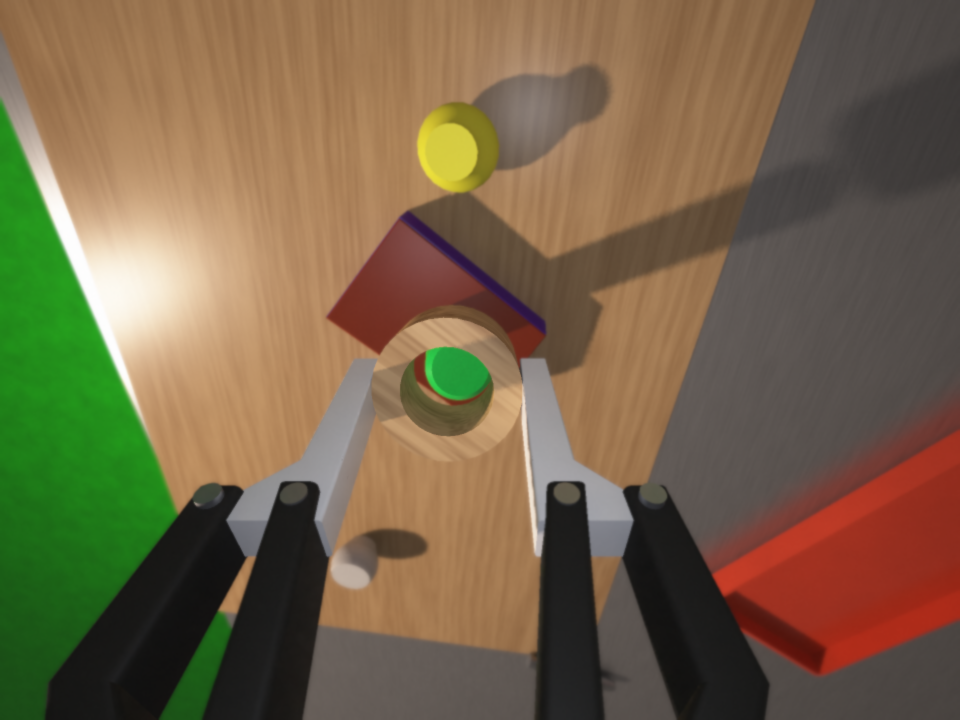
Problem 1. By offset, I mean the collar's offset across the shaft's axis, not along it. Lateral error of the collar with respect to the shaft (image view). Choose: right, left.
Left
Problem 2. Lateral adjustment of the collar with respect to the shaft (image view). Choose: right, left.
Right
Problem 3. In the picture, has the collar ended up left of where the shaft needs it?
Yes
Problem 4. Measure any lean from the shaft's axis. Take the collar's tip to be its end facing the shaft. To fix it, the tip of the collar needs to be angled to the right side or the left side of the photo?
It needs to be angled to the left side.
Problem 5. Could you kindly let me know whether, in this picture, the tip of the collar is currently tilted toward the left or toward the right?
The tip is tilted toward the right.
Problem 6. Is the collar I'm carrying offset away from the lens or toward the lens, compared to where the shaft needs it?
It's offset toward the lens.
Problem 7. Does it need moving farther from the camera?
Yes.
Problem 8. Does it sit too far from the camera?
No.
